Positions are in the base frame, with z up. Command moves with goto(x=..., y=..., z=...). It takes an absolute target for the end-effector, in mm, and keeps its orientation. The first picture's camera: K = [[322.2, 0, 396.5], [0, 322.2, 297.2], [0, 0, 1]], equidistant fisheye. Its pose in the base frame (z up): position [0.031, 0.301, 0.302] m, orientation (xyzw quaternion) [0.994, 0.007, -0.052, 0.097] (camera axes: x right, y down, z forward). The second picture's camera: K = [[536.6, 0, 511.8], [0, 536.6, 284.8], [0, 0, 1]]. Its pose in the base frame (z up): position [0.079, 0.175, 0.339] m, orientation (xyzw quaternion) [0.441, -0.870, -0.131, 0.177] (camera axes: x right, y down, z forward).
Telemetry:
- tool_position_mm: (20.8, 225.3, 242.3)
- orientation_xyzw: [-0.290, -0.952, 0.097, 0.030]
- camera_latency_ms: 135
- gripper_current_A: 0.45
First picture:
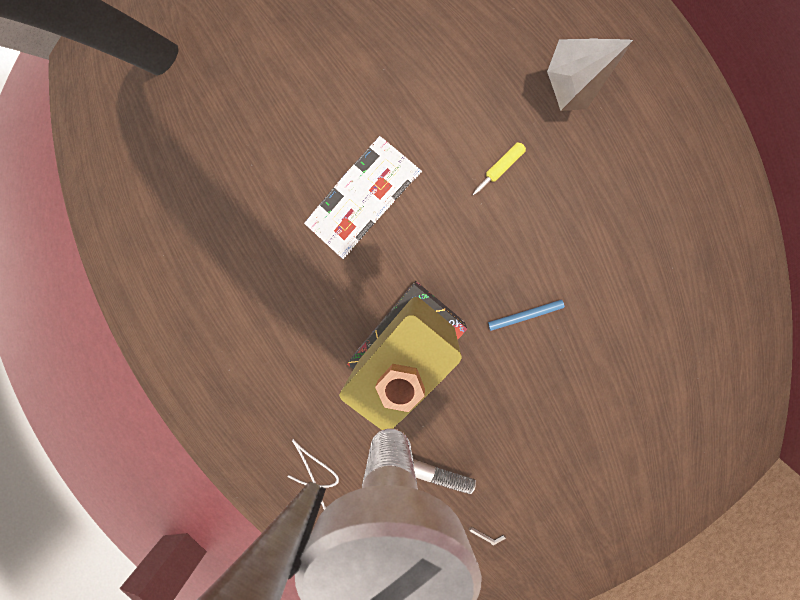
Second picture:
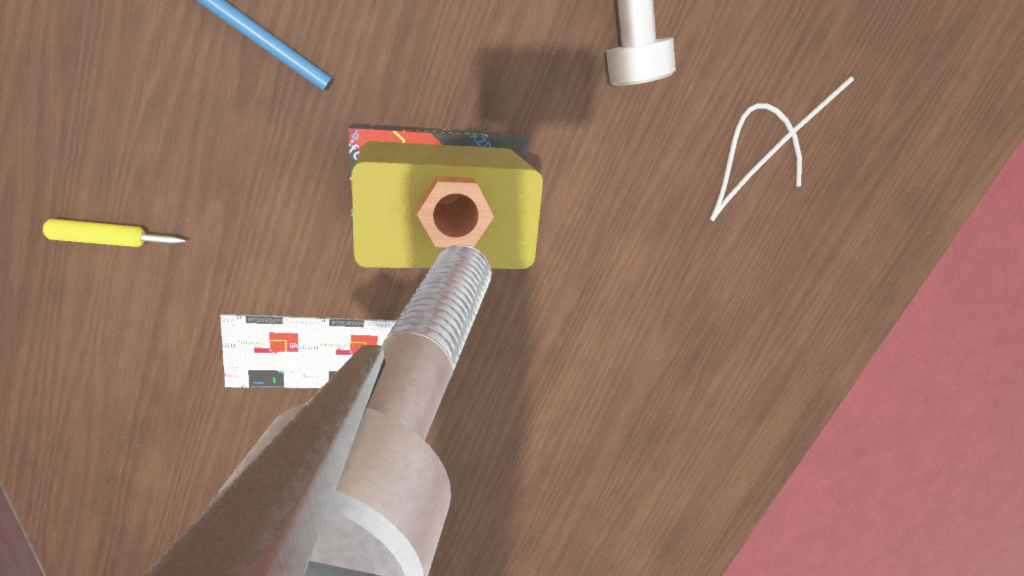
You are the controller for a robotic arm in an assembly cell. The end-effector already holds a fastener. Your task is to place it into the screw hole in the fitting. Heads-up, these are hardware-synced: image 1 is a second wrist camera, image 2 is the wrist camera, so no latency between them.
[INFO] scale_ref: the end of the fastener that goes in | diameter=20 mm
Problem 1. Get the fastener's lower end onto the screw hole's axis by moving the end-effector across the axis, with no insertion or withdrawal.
goto(x=18.8, y=222.0, z=242.3)

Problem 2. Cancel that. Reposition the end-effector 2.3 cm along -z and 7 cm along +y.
goto(x=20.8, y=295.3, z=219.3)
